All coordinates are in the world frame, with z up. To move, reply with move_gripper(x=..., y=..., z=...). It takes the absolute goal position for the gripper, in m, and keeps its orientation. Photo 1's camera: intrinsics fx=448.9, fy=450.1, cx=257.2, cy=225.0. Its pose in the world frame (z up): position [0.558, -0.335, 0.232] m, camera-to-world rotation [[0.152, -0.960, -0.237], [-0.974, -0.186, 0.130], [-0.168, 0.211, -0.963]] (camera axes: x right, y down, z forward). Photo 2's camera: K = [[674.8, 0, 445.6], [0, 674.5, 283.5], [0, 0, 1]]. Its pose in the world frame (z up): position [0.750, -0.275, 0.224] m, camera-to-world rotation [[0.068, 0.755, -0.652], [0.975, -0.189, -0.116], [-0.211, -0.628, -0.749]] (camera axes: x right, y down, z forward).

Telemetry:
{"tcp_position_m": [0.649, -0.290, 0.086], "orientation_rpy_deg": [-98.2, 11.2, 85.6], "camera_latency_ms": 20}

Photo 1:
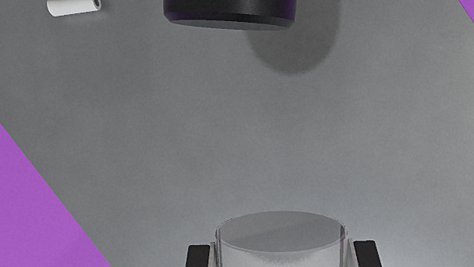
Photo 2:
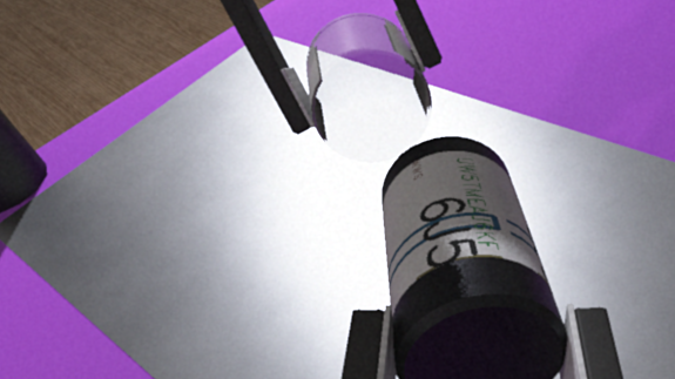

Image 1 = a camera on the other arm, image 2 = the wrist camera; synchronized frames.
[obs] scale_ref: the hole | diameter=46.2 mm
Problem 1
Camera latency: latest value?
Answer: 20 ms

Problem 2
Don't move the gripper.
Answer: move_gripper(x=0.649, y=-0.290, z=0.086)

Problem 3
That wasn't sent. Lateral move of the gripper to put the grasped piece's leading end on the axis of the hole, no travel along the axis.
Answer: move_gripper(x=0.652, y=-0.305, z=0.086)
